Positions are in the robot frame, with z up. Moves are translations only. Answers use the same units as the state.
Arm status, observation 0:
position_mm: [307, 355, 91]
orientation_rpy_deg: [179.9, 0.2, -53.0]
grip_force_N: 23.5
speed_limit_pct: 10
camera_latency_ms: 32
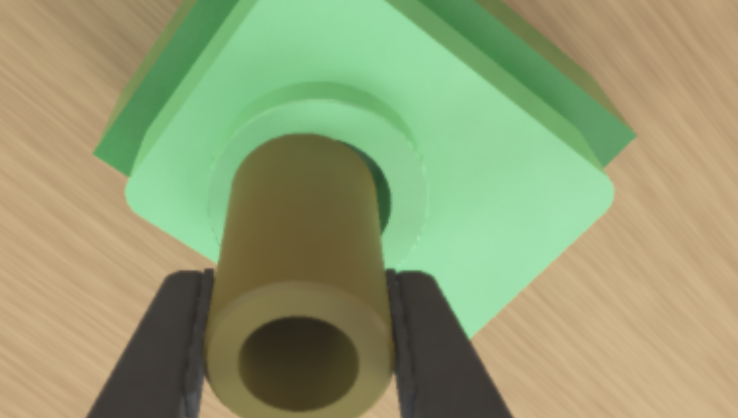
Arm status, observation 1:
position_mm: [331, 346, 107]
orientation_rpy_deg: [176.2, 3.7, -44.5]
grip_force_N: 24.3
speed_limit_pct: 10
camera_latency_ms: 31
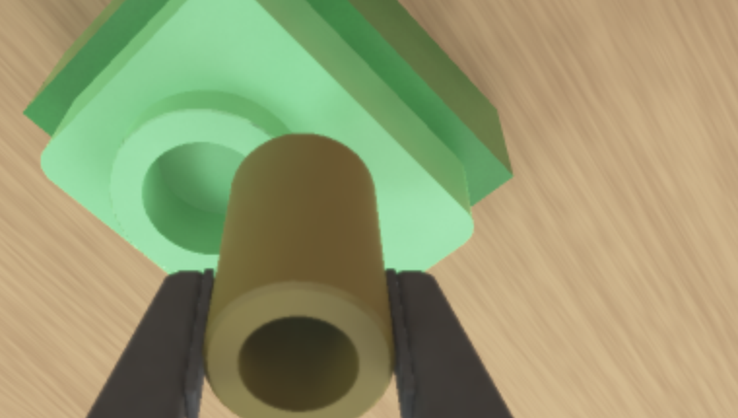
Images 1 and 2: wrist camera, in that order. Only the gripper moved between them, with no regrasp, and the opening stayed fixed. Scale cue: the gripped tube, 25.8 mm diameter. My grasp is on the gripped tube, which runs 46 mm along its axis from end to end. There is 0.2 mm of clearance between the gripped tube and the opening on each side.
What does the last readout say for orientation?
[176.2, 3.7, -44.5]
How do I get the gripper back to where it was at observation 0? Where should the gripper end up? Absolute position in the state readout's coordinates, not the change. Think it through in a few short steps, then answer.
Now at [331, 346, 107]
Move by [-24, 9, -16]
x: 331 - 24 = 307
y: 346 + 9 = 355
z: 107 - 16 = 91
Answer: [307, 355, 91]
